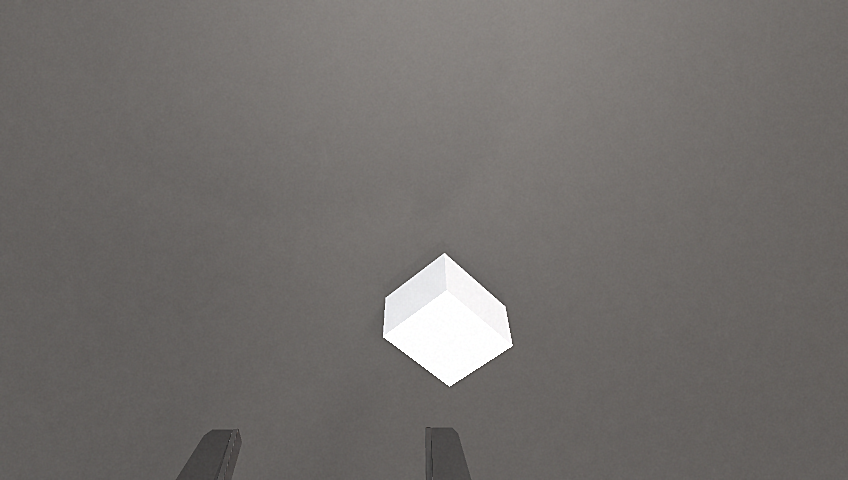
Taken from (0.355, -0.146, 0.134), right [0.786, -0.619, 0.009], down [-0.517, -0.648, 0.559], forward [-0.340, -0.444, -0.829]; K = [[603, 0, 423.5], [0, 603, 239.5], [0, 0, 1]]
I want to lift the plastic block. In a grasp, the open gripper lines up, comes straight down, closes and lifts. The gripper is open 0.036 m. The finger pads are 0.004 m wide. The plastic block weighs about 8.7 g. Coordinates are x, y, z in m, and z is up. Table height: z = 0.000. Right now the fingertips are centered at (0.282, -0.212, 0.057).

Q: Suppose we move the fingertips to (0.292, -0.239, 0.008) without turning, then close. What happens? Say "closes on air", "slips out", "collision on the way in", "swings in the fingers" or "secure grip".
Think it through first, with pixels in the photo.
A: Open fingertips: (381, 322) and (511, 321)
Their height above the table: 0.008 m
Way in: clear.
The fingers overlap it by 0.008 m from their tips.
Width at the pads: 0.034 m
Once gripped, the pads press on it about 20° from head-on.
Weight: about 8.7 g
Center of mass: (447, 320), 0.000 m horizontally from the middle of where it's gripped
The pads can hold that.
Answer: secure grip
